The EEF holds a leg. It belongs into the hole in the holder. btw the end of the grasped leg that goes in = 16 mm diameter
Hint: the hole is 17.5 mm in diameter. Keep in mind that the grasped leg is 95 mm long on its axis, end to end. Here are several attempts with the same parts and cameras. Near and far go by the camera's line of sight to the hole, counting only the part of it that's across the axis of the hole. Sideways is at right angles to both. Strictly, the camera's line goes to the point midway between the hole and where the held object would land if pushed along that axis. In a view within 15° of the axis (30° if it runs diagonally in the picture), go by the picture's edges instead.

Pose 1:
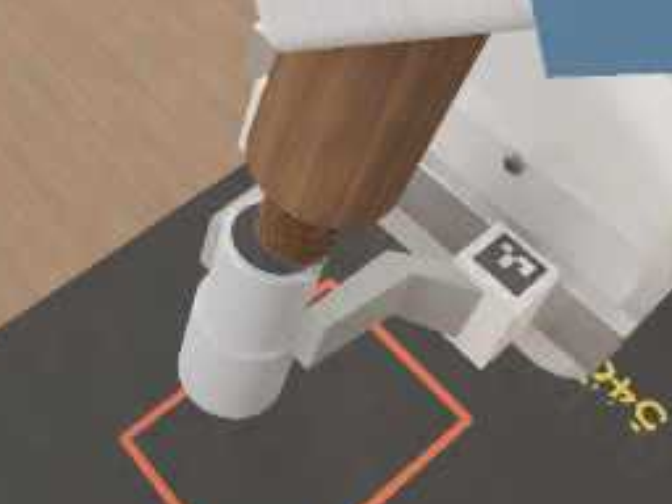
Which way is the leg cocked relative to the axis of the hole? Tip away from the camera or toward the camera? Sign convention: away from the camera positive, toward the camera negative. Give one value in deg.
3.7

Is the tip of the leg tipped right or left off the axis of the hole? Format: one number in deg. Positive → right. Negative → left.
-2.6

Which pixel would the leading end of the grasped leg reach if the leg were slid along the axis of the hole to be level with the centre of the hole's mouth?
(292, 235)

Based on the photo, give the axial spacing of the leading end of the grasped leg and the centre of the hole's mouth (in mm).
0.7 mm

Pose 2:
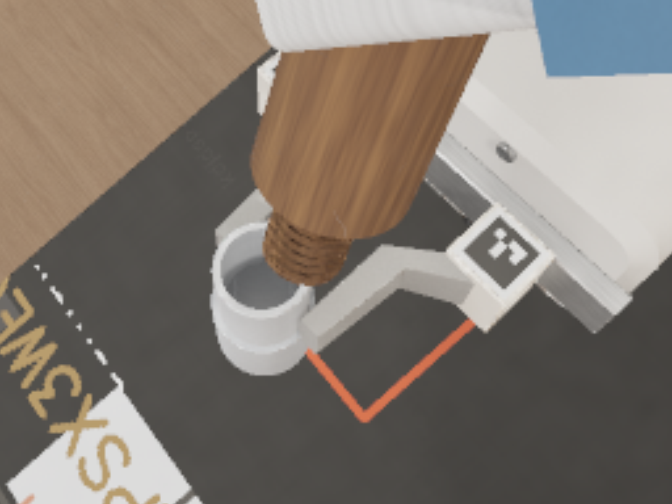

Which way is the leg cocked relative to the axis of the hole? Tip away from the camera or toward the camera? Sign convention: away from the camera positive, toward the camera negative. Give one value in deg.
-19.1

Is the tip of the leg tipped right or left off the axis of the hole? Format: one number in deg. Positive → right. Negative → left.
-11.9

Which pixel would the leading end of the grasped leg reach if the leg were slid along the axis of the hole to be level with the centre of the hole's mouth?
(299, 285)

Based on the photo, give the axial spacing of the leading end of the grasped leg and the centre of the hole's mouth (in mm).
20.8 mm

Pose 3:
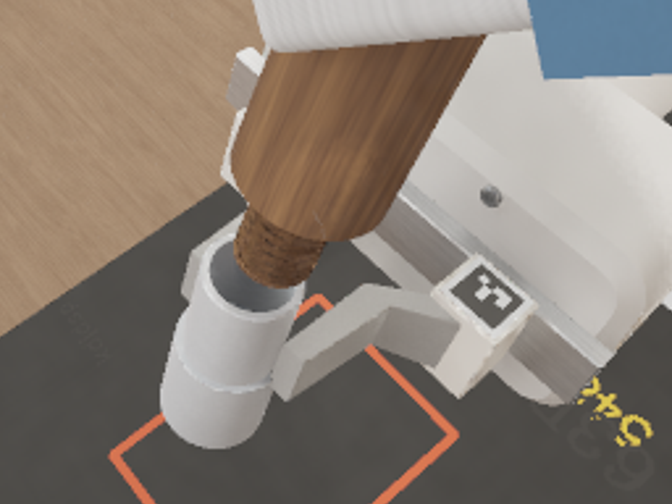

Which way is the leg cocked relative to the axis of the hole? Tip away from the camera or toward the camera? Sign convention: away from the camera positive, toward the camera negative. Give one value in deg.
-2.3

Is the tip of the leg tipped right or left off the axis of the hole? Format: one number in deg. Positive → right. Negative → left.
-4.3

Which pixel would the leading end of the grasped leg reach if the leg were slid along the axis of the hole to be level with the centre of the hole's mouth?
(263, 282)

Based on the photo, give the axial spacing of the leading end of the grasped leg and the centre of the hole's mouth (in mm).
8.6 mm

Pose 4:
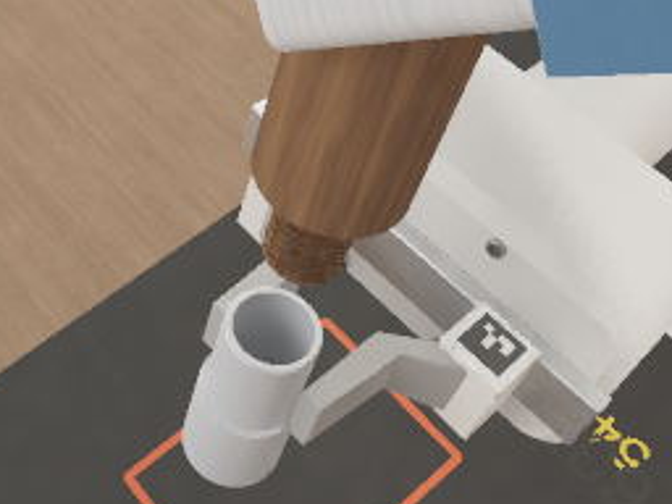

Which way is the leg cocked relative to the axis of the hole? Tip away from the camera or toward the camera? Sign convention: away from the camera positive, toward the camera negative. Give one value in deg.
0.0

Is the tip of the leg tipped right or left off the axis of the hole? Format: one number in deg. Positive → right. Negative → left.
0.0

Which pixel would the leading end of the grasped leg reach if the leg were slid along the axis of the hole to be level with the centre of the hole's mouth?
(273, 327)

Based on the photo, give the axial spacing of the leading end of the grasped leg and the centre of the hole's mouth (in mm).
25.4 mm

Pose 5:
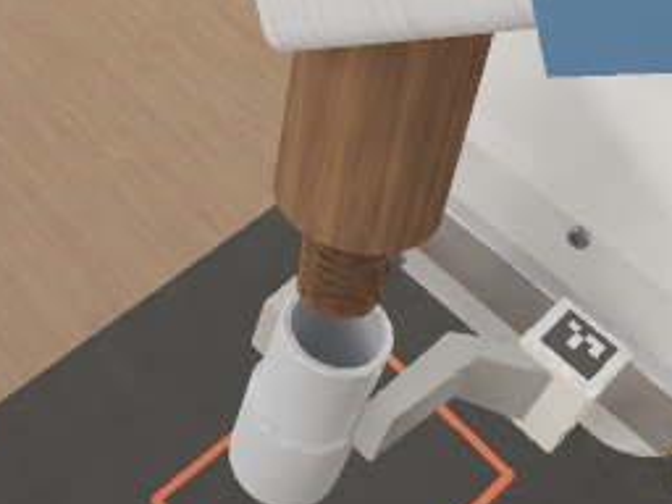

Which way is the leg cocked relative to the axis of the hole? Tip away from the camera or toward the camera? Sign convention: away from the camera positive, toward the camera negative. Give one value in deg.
-4.6

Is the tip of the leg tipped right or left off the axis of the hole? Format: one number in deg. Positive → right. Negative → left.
6.7

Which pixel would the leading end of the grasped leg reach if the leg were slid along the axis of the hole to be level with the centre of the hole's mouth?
(331, 304)

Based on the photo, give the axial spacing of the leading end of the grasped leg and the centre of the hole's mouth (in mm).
4.6 mm

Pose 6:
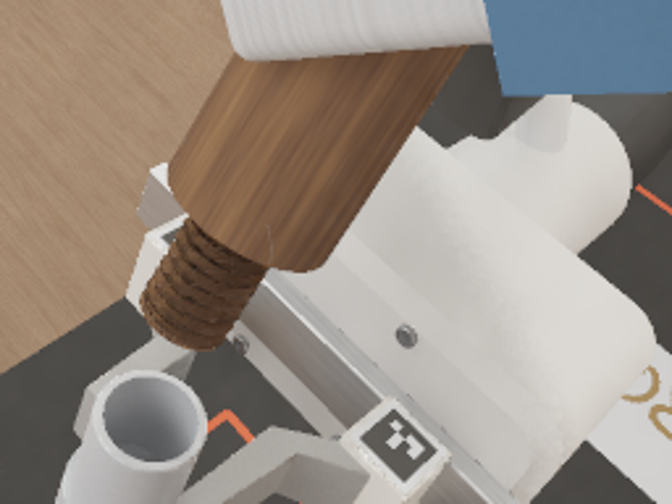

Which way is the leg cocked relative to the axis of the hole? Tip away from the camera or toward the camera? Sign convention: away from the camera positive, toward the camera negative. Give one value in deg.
-17.4

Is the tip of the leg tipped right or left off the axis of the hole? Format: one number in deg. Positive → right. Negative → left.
-9.7

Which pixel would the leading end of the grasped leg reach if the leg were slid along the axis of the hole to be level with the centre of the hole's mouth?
(146, 410)

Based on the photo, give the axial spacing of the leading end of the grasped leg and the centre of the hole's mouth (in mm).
26.6 mm

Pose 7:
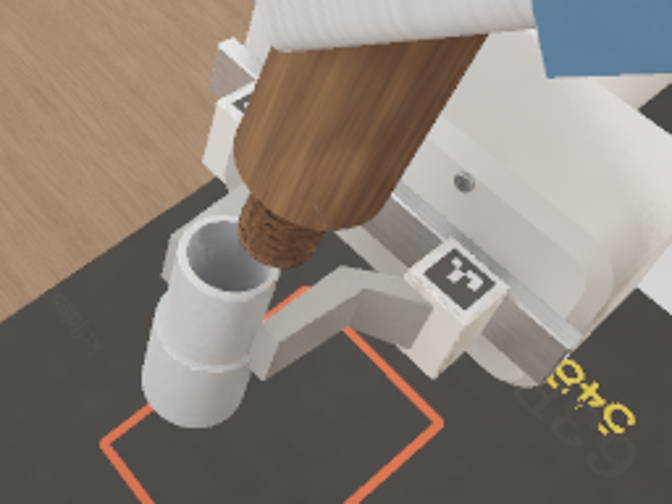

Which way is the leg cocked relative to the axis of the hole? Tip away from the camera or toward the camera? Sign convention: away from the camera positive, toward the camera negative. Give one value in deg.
2.3

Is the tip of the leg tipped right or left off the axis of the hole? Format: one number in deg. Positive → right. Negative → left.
-5.0

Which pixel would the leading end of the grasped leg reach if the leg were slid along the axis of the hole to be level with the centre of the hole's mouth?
(263, 269)

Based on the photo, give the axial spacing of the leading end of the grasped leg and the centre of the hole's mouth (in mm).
11.1 mm

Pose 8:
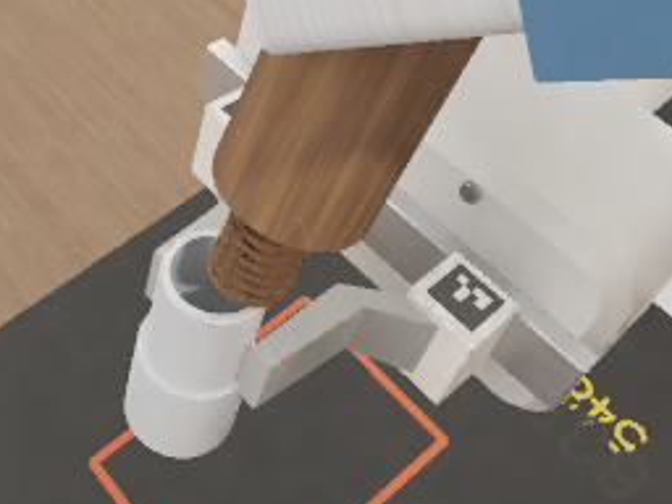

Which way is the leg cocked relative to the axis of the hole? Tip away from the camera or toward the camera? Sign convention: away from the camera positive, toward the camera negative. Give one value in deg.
-7.8

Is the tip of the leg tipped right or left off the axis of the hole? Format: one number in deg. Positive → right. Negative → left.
-7.3

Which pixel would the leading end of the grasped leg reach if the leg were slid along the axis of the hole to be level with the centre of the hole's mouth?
(244, 285)

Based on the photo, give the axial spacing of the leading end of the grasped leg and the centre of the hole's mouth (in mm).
2.9 mm
